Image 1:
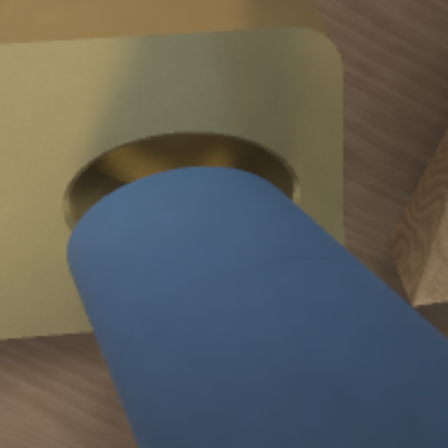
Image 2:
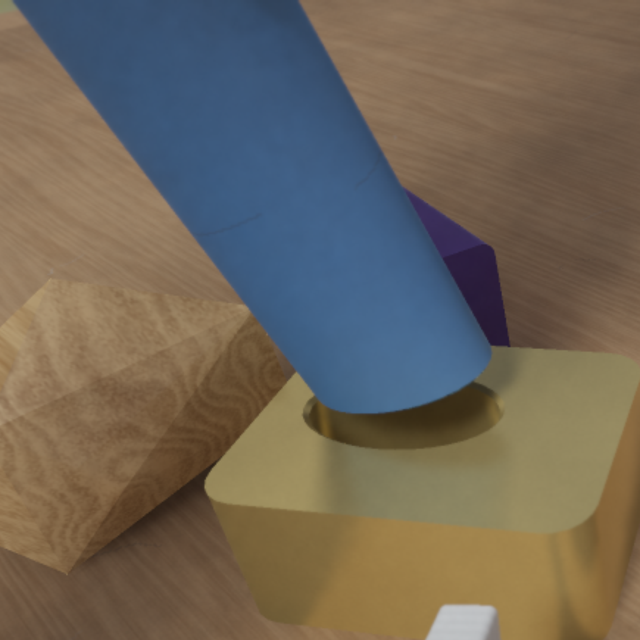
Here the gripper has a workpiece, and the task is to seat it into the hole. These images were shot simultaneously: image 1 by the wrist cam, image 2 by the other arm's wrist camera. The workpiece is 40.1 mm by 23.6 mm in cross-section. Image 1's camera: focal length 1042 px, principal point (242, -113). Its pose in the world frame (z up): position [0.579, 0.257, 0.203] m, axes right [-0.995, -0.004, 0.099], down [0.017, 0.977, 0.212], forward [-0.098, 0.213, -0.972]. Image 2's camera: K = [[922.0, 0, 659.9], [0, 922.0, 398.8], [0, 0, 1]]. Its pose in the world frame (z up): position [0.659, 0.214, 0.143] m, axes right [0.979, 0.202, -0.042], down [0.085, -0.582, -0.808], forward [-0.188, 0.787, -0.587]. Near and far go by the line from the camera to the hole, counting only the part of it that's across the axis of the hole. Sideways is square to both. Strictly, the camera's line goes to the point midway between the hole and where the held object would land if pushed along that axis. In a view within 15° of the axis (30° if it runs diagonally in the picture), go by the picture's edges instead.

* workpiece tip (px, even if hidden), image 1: (181, 233)
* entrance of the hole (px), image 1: (182, 199)
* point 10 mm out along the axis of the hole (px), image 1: (185, 229)
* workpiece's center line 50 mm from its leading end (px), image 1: (277, 366)
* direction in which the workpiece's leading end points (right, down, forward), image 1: [-0.30, -0.02, 0.95]
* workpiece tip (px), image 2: (404, 374)
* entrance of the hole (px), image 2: (403, 408)
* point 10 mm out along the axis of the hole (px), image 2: (392, 368)
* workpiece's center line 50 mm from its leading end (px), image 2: (264, 161)
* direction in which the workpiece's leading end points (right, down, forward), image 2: [0.28, 0.69, 0.67]
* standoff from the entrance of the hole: 6.8 mm
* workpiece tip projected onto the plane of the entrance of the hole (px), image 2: (411, 401)
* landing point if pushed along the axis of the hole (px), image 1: (179, 213)
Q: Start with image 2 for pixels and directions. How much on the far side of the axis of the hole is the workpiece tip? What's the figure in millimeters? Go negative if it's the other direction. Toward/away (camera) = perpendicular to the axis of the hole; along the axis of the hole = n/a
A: 2.0
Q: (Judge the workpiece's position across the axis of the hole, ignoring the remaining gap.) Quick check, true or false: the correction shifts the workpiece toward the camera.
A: True
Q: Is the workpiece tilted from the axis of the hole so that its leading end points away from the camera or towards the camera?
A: away
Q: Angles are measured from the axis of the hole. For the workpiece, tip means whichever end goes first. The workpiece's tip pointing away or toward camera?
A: away
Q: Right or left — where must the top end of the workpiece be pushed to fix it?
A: It must be pushed to the right.
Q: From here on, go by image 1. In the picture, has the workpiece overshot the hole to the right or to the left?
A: It has overshot to the left.
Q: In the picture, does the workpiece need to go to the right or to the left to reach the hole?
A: It needs to go to the right.
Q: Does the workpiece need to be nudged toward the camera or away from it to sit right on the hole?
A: Toward it
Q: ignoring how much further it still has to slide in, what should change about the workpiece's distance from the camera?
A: make it closer
